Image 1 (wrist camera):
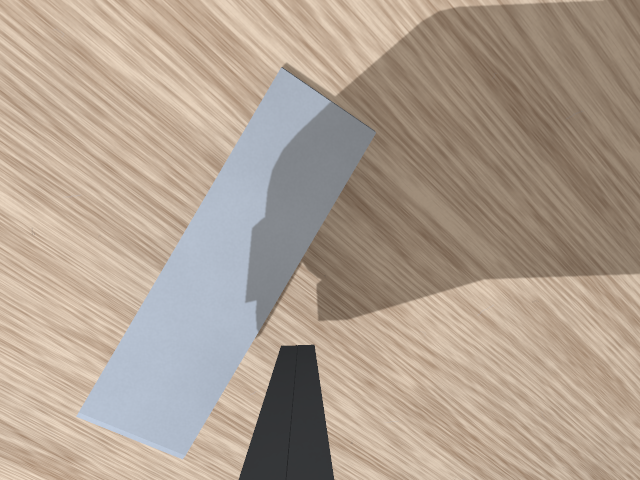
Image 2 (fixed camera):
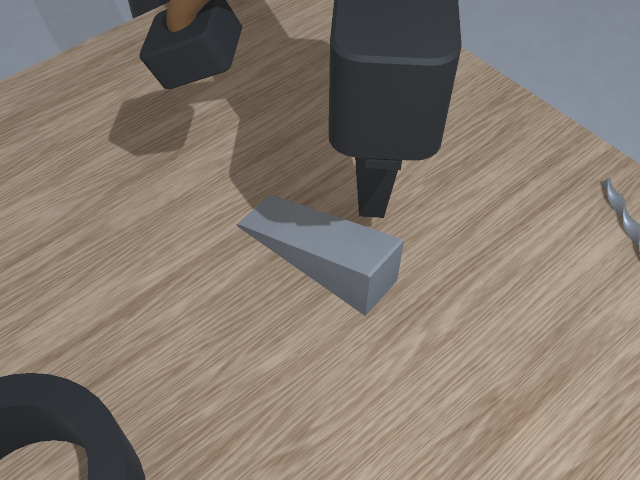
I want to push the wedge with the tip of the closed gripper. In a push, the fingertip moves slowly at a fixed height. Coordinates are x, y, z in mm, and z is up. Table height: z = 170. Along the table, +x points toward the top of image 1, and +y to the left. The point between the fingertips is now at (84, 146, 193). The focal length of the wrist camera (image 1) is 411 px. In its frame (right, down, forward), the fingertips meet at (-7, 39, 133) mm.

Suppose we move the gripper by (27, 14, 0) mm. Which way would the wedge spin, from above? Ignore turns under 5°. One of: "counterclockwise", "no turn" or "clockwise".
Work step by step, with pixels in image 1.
The push goes from (299, 360) to (251, 290).
In image 1, it goes mostly up.
The center of mass is at (212, 293). Projected to the push's height, it's at (206, 307).
The push's line passes right of the center of mass.
Pushing up, right of the center of mass, turns it counterclockwise.
Answer: counterclockwise

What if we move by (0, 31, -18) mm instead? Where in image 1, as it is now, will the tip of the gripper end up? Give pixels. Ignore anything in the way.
(215, 325)
